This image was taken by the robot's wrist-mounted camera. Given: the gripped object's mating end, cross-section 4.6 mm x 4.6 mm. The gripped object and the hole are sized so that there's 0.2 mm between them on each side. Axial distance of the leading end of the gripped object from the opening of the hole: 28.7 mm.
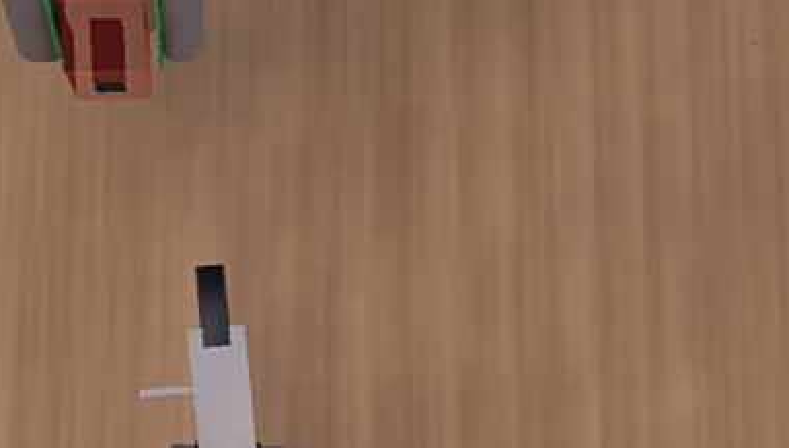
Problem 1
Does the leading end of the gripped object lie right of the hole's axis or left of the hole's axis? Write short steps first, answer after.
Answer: Leading end at [209, 267], hole at [110, 87]
Gap along the axis ≈ 28.7 mm
Pushed straight in, it lands at [202, 77]
Its miss has a component of 93.3 px right
Scale that way ≈ 6.49 px/mm
Offset = 93.3 / 6.49 = 14.4 mm
So: right
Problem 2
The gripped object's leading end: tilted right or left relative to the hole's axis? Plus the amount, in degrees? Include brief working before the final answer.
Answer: Leading end at [209, 267]
20 mm back along its center line: [222, 395]
If it were straight, that would be at [214, 395]
The difference has a component of 7.7 px right
At about 6.36 px/mm, that's 7.7 / 6.36 = 1.2 mm
Its rear end leans asin(1.2 / 20) = 3° that way, so its leading end points left
So: left, 3°
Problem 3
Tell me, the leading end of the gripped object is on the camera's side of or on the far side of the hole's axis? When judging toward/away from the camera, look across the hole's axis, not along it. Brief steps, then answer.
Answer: Leading end at [209, 267], hole at [110, 87]
Gap along the axis ≈ 28.7 mm
Pushed straight in, it lands at [202, 77]
Its miss has a component of 10.2 px towards the camera
Scale that way ≈ 2.17 px/mm
Offset = 10.2 / 2.17 = 4.7 mm
So: camera's side
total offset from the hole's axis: 15.1 mm
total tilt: 4°
